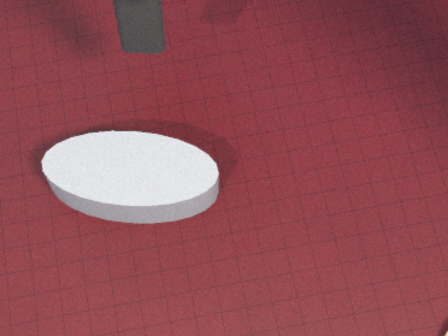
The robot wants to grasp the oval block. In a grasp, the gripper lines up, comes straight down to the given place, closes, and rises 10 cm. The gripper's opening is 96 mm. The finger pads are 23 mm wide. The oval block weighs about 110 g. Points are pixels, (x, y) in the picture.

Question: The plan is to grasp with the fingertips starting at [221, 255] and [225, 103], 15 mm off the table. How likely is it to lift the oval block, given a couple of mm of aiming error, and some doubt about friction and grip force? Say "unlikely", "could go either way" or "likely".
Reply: unlikely
